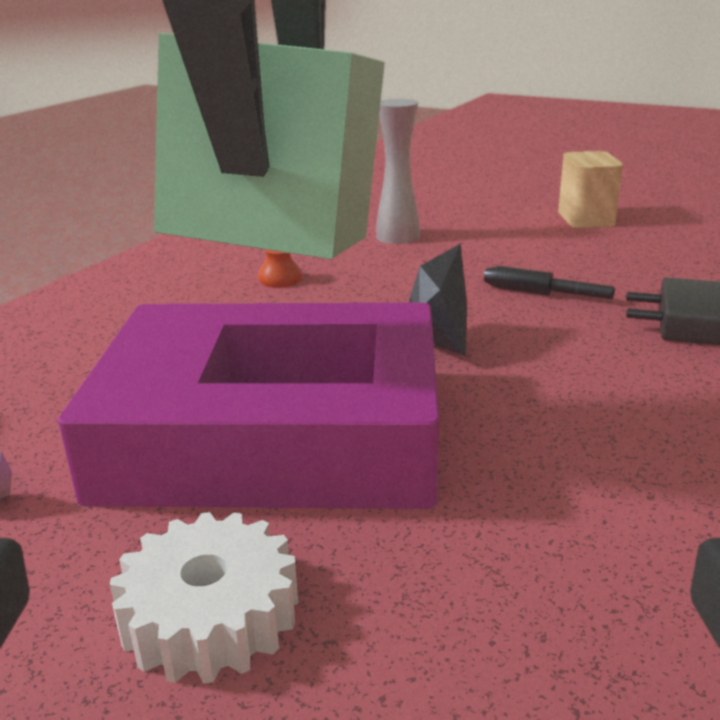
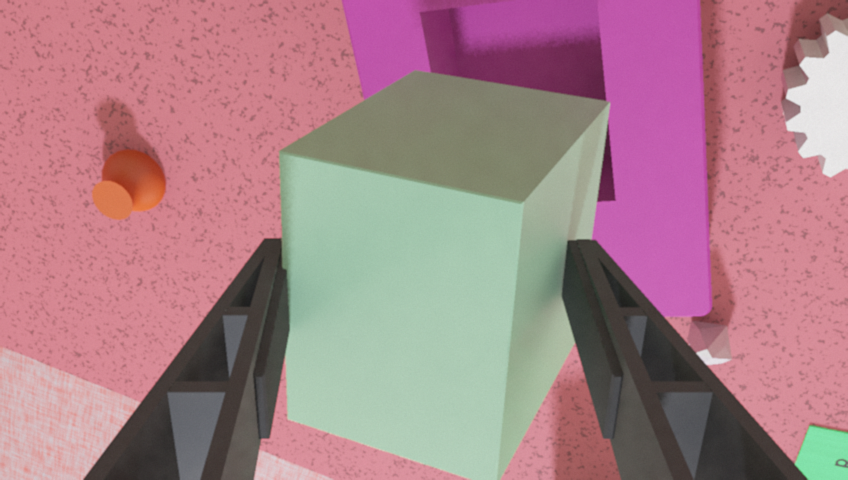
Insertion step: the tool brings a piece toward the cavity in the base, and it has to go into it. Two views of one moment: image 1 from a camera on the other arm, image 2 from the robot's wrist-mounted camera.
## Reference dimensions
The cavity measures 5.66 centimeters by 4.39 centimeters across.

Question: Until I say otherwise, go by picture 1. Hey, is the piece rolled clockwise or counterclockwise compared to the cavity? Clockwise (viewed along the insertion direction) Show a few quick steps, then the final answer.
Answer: Across its leading end, its midline runs from x=185, y=223 to x=350, y=248
Matched to the cavity, that would run from x=179, y=225 to x=353, y=245
So it's rolled about 11° clockwise
Answer: clockwise

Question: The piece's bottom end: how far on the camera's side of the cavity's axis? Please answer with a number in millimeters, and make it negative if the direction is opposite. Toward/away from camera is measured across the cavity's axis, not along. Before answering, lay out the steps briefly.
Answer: Picture 1: leading end at x=266, y=235, cavity at x=292, y=351
Picture 2: leading end at x=499, y=205, cavity at x=520, y=109
Let g be the gap along the axis, d the offset away from picture 1's camera, and s the offset to the right in picture 1
s ≈ -5.8 mm
In picture 1 it looks 37.7 mm out along the axis: 0.89 g + 0.46 d + 0.01 s = 37.7
In picture 2 it looks 2.7 mm across the axis (right is positive): -0.82 d - 0.57 s = 2.7
Solving: g = 42.0 mm, d = 0.7 mm
Answer: -0.7

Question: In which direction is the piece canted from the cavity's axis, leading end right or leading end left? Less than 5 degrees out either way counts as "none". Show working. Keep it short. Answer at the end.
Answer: Leading end at x=266, y=235
50 mm back along its center line: x=277, y=70
If it were straight, that would be at x=252, y=71
The difference has a component of 25.1 px right
At about 3.4 px/mm, that's 25.1 / 3.4 = 7.4 mm
Its rear end leans asin(7.4 / 50) = 9° that way, so its leading end points left
Answer: left

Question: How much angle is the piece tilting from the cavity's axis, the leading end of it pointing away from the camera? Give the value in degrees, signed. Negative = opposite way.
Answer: -8

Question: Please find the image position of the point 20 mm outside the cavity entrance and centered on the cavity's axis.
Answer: x=289, y=298

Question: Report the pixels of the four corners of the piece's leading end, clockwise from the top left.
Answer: x=154, y=232, x=211, y=215, x=366, y=238, x=332, y=259

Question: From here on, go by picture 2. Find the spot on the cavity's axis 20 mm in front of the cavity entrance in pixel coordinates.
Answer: x=509, y=141

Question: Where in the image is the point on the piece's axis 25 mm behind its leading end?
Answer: x=457, y=251

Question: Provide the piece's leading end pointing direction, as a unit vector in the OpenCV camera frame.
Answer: [0.41, -0.39, 0.82]

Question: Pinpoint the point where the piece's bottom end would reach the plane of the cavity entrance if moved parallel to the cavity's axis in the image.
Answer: x=524, y=129

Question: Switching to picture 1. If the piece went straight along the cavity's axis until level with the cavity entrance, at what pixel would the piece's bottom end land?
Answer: x=275, y=352

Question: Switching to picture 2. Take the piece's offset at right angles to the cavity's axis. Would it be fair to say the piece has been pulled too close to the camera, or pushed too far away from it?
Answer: pushed
